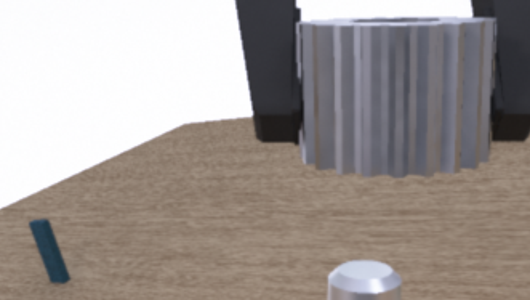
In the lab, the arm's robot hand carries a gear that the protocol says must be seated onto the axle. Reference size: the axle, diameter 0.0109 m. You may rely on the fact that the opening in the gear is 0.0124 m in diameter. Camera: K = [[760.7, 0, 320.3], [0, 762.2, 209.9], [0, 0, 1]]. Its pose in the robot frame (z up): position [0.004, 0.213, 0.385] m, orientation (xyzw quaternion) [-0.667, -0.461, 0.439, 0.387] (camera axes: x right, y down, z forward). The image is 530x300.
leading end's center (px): (394, 155)
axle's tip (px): (365, 269)
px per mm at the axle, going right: 6.8
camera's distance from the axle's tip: 11.2 cm
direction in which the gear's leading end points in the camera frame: [0.02, 0.96, 0.29]
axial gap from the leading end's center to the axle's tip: 17 mm
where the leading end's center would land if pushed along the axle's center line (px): (390, 268)
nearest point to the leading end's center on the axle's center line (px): (368, 155)
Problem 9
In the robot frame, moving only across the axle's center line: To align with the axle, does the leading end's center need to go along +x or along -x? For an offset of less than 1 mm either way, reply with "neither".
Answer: neither
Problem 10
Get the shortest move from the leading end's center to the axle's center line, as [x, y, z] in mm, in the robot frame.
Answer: [-0.2, -3.6, 0.9]
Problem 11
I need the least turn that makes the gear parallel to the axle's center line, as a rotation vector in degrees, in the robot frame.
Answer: [-2, 0, 0]
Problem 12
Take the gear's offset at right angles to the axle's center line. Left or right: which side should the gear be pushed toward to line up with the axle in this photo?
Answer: left
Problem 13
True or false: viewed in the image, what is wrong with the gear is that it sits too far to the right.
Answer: True
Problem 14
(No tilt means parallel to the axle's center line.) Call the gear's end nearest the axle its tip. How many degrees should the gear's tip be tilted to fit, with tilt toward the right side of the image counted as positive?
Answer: -1.6°
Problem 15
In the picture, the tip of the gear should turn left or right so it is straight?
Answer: left
